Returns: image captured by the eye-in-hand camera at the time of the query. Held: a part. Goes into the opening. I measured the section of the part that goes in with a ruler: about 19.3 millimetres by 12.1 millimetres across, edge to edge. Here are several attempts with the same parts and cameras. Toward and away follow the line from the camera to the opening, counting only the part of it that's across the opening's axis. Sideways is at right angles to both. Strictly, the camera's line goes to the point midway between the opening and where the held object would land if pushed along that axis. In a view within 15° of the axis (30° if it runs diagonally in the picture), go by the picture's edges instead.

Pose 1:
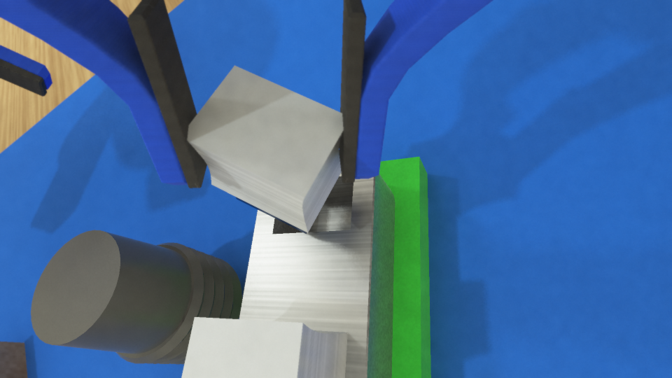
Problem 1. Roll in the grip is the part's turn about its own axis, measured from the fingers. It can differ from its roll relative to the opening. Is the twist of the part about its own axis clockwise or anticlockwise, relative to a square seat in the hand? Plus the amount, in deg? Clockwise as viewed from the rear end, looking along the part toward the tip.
clockwise, 30°

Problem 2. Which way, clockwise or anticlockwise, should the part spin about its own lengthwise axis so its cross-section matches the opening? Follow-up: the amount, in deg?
anticlockwise, 22°

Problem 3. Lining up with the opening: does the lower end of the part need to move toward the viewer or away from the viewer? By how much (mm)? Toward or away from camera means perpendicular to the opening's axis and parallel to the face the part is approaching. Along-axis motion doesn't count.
toward, 5.1 mm

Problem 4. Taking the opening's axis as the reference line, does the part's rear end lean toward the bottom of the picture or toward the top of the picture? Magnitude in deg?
up, 14°

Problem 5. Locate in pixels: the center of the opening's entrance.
(312, 204)

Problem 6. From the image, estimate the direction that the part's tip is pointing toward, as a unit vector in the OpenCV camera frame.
[-0.04, 0.38, 0.92]

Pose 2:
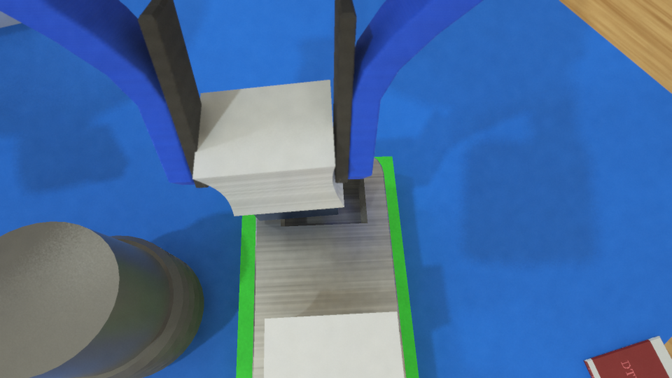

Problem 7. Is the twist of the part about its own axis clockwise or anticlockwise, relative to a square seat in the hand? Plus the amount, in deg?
0°

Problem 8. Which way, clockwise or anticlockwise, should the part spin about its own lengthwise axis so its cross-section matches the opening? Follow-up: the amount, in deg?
0°

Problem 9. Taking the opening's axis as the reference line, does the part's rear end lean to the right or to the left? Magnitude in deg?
left, 8°

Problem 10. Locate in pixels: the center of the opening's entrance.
(323, 197)

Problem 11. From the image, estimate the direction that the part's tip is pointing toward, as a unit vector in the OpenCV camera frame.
[0.10, 0.37, 0.93]

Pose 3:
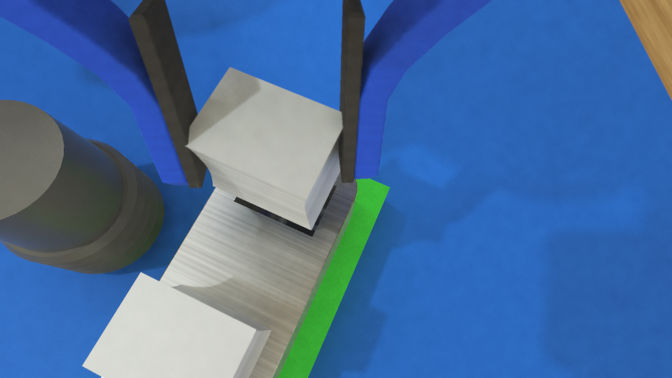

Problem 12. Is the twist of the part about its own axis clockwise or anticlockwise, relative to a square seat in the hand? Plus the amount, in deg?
clockwise, 27°

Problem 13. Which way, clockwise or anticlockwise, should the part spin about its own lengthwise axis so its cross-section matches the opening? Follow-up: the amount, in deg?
0°

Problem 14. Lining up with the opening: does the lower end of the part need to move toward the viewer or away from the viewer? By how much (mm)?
away, 0.1 mm

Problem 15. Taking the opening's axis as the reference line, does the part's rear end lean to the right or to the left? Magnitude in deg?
0°

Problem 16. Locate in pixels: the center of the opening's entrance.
(285, 193)

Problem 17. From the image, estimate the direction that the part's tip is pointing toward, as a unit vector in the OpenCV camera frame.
[-0.02, 0.34, 0.94]

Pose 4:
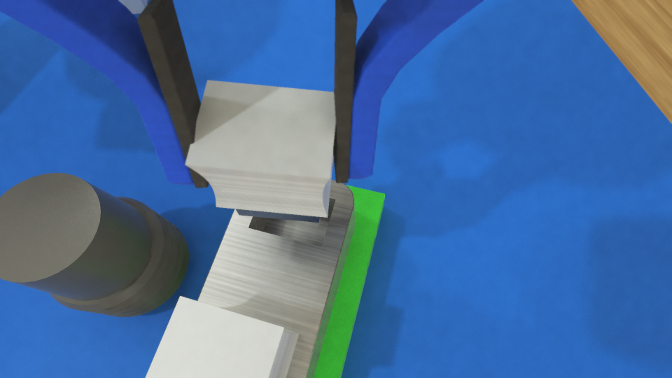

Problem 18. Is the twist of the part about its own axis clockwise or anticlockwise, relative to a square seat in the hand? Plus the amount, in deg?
clockwise, 8°

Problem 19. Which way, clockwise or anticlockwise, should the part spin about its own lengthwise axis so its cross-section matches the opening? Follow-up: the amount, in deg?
clockwise, 11°

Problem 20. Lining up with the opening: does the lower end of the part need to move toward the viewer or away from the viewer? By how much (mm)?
away, 0.7 mm

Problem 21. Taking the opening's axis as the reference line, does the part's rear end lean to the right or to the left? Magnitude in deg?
right, 5°

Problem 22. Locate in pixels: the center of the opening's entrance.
(292, 213)

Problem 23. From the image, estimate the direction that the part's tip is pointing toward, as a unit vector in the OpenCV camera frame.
[-0.04, 0.38, 0.92]

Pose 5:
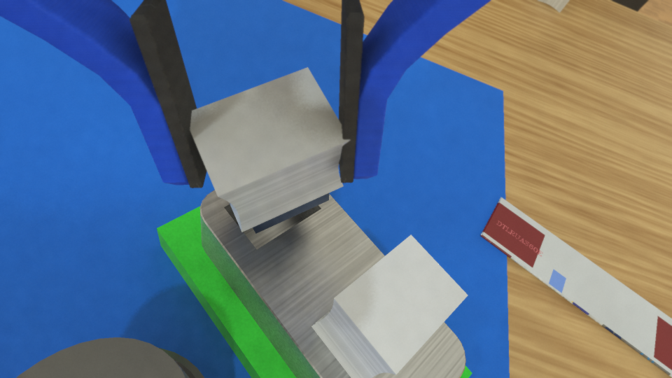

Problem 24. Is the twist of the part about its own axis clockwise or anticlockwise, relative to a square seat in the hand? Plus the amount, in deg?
anticlockwise, 24°

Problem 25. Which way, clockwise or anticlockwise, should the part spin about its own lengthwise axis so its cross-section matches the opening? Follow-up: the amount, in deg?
anticlockwise, 13°

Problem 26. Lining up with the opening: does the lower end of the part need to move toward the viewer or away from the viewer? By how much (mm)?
away, 1.1 mm

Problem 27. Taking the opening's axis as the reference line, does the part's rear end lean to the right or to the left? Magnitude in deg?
left, 11°

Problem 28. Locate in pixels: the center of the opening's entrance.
(274, 208)

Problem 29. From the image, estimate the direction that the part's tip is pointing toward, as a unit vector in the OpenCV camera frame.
[-0.04, 0.38, 0.92]

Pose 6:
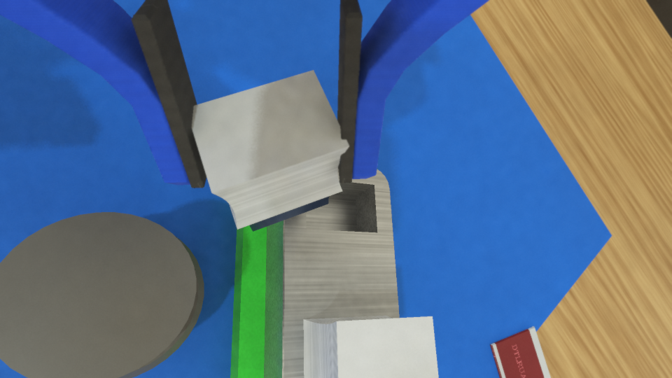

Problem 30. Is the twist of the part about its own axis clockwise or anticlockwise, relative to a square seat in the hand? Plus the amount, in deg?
anticlockwise, 19°

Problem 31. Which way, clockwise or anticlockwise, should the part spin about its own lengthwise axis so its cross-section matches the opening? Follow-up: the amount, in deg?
clockwise, 19°

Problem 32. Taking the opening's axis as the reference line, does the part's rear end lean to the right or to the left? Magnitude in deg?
left, 21°

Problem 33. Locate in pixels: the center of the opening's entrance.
(342, 205)

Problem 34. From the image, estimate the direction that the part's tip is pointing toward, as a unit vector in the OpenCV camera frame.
[-0.04, 0.38, 0.92]

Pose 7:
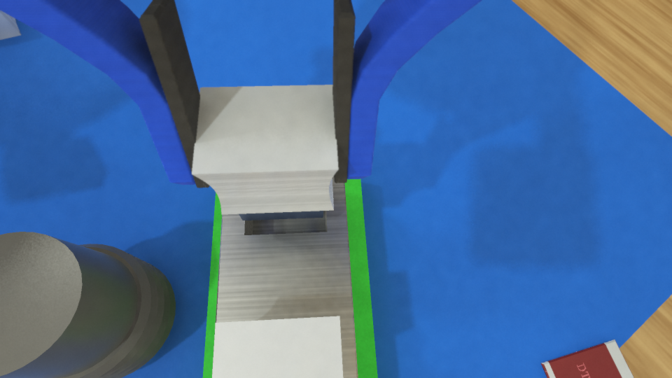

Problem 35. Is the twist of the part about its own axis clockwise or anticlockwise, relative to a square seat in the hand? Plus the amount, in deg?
0°

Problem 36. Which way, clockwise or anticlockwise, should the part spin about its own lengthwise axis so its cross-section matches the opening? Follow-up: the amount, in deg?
0°

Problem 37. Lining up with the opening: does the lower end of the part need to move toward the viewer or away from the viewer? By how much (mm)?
0.0 mm

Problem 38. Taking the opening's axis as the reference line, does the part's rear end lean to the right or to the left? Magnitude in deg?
0°

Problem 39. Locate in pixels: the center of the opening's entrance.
(285, 207)

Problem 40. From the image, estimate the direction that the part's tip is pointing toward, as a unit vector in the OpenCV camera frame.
[-0.04, 0.38, 0.92]

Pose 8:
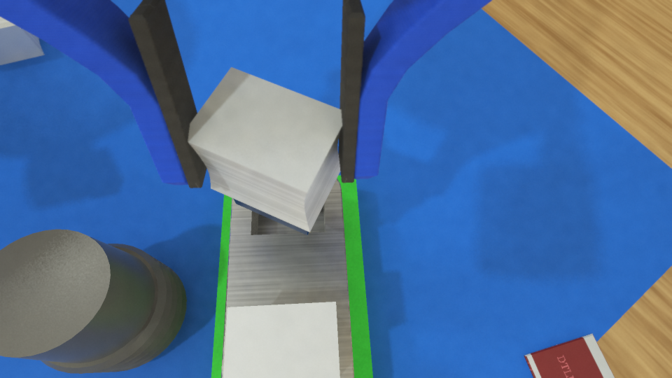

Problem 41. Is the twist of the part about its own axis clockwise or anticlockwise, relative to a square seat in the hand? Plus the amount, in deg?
clockwise, 27°

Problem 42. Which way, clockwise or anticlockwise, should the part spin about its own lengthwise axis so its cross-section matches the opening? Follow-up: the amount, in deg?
anticlockwise, 27°

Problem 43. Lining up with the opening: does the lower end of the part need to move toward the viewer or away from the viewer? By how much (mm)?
away, 4.3 mm

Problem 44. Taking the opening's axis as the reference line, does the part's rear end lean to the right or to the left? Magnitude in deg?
0°

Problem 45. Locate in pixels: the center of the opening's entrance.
(288, 210)

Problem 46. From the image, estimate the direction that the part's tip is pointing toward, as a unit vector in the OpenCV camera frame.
[-0.04, 0.41, 0.91]
